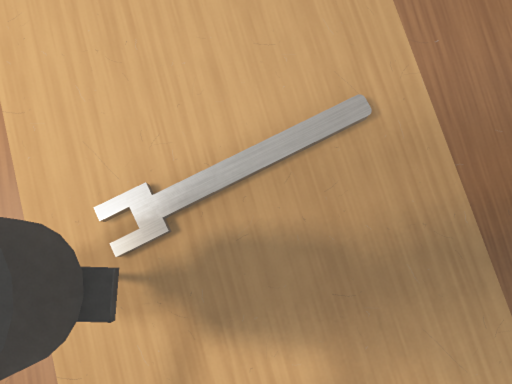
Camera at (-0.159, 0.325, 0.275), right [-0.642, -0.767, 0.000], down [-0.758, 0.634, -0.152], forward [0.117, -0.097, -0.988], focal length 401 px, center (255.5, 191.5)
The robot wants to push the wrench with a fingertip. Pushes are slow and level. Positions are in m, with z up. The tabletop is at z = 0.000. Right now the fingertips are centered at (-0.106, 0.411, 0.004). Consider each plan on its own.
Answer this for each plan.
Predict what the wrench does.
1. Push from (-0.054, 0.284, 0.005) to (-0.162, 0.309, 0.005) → It slides, and turns clockwise by about 35° (seen from above).
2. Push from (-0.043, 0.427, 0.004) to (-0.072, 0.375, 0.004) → It slides along with almost no turn.
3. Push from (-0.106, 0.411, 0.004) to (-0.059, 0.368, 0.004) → It slides, and turns clockwise by about 15° (seen from above).
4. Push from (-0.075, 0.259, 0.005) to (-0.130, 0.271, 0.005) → It slides, and turns clockwise by about 15° (seen from above).
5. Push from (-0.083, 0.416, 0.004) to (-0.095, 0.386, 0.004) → It slides along with almost no turn.
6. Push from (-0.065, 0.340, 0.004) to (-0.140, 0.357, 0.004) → It slides, and turns counterclockwise by about 30° (seen from above).
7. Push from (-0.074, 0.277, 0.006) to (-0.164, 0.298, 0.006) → It slides, and turns clockwise by about 40° (seen from above).
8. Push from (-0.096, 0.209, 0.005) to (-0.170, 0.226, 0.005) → It slides, and turns clockwise by about 25° (seen from above).
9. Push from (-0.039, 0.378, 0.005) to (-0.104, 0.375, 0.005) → It slides, and turns counterclockwise by about 15° (seen from above).
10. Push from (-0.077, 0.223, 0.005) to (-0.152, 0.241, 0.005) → It slides, and turns clockwise by about 20° (seen from above).
